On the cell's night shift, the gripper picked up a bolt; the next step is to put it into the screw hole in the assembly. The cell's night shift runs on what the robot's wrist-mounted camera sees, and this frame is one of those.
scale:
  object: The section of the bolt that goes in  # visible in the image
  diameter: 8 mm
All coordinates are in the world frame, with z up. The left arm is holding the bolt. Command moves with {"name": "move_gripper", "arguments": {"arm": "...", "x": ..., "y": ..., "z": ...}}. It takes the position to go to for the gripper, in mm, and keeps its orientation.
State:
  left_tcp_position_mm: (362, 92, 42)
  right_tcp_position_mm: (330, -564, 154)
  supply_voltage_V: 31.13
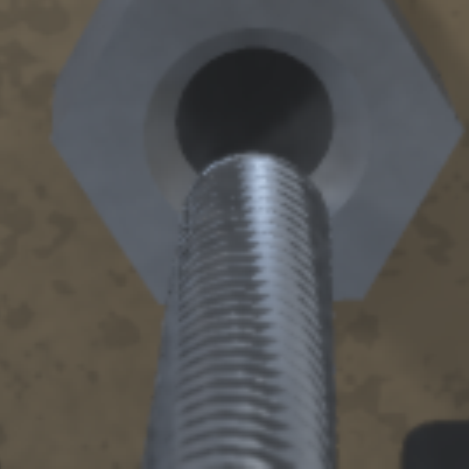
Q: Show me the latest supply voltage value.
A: 31.13 V
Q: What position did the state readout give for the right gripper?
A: (330, -564, 154)
